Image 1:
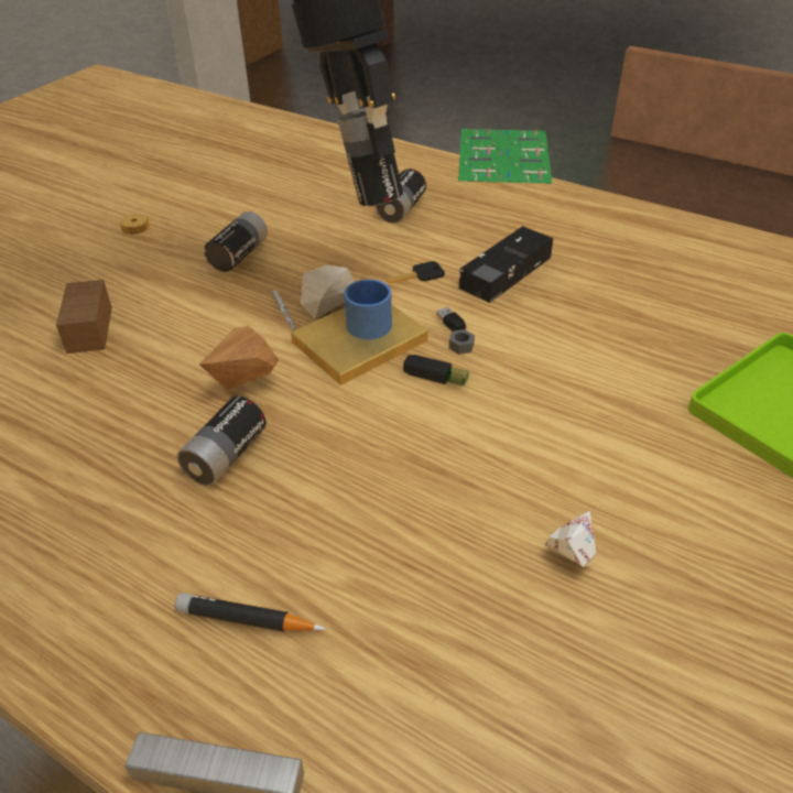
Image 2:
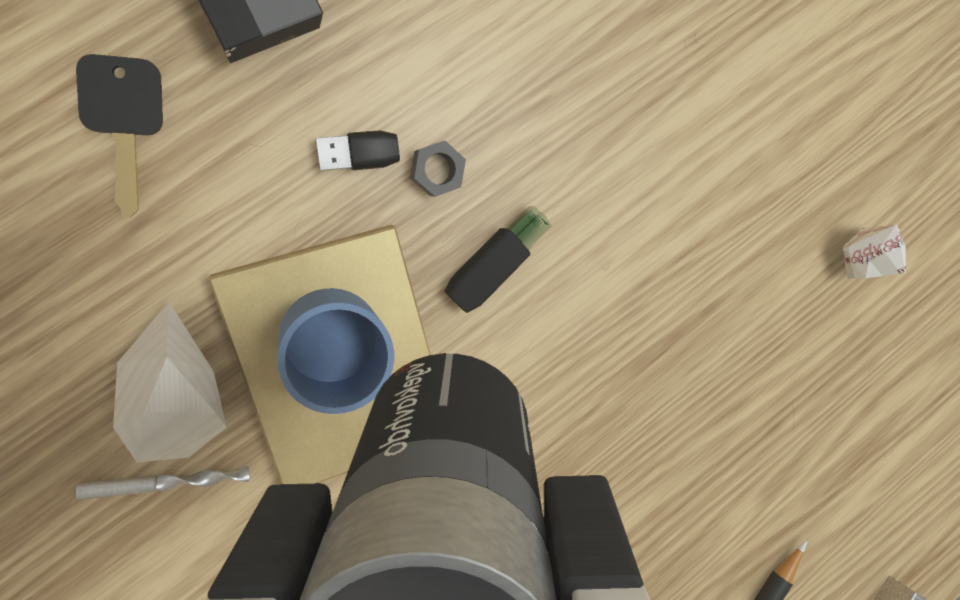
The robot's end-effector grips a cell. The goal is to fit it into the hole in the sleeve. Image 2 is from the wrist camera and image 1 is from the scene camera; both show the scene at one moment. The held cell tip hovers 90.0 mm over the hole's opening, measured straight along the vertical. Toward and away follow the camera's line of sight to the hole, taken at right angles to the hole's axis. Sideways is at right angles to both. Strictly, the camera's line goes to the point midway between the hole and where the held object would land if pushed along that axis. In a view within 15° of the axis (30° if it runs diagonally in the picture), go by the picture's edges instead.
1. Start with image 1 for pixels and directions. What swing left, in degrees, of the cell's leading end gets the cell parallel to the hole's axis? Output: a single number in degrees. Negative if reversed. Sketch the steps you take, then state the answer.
Leading end at [381, 198]
50 mm back along its center line: [364, 128]
If it were straight, that would be at [379, 131]
The difference has a component of 15.5 px left
At about 1.45 px/mm, that's 15.5 / 1.45 = 10.7 mm
Its rear end leans asin(10.7 / 50) = 12° that way, so its leading end points right
So: 12
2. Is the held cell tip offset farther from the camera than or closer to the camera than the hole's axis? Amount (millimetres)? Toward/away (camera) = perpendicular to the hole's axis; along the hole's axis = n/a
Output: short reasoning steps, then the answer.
Image 1: leading end at [381, 198], hole at [367, 292]
Image 2: leading end at [449, 426], hole at [337, 359]
Let g be the gap along the axis, d the offset away from image 1's camera, and s the offset to the right in image 1
s ≈ 13.0 mm
In image 1 it looks 67.2 mm out along the axis: 0.82 g + 0.57 d - 0.01 s = 67.2
In image 2 it looks 17.2 mm across the axis (right is positive): -0.8 d + 0.6 s = 17.2
Solving: g = 90.3 mm, d = -11.7 mm
So: 11.7 mm closer
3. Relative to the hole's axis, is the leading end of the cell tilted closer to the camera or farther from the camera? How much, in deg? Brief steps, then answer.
If it were straight, the cell would be seen about 62° from end-on
It's seen about 76° from end-on
Its rear end leans 76 - 62 = 14° farther from the camera, so its leading end points closer to the camera
So: 14° closer
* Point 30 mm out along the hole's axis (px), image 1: [366, 260]
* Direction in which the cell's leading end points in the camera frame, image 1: [0.24, 0.85, 0.47]
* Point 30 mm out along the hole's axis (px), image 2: [346, 385]
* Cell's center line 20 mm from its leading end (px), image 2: [443, 479]
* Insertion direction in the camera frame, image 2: [-0.29, -0.16, 0.94]
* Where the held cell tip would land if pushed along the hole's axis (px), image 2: [383, 333]
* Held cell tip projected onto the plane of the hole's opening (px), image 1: [384, 300]
